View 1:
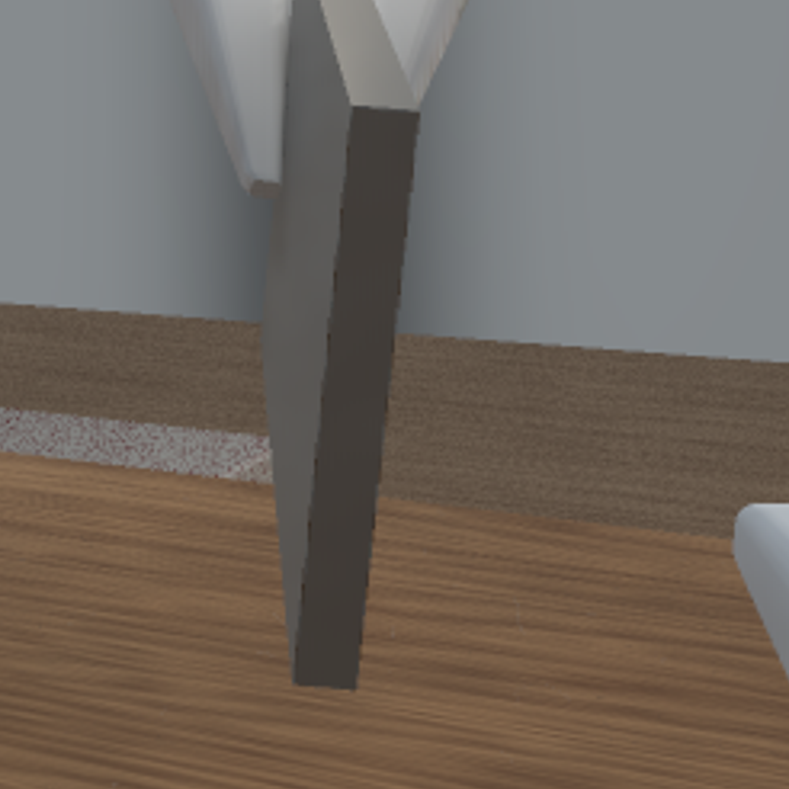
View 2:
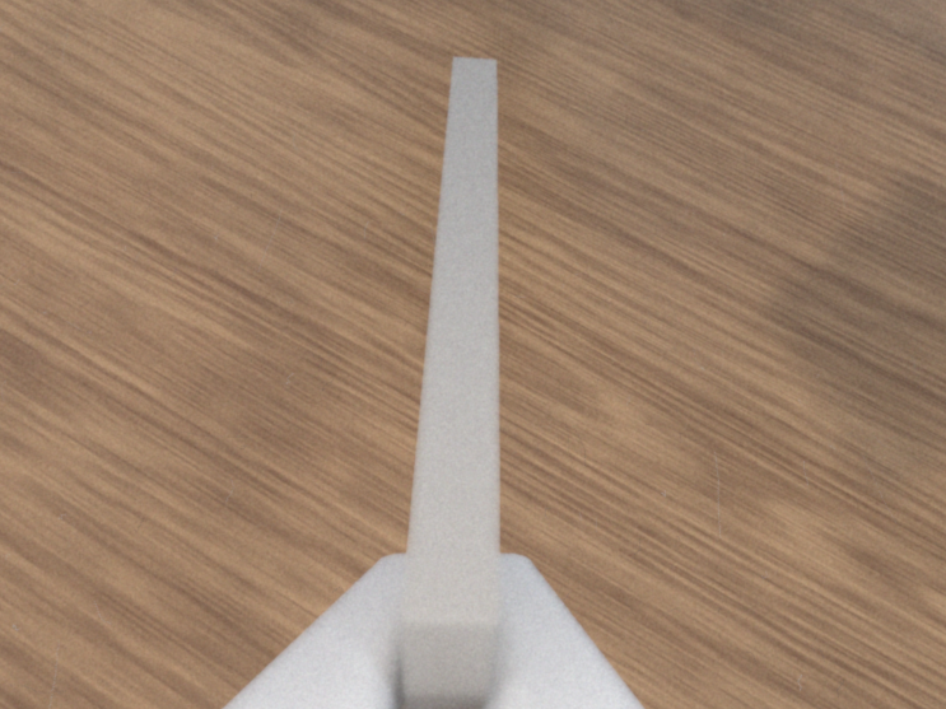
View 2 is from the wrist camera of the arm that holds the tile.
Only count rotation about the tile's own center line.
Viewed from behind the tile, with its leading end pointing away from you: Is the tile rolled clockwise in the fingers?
Yes

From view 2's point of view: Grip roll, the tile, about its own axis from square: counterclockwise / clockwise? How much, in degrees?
Clockwise, 4°

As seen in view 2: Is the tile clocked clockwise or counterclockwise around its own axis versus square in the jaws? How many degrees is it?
Clockwise, 4°
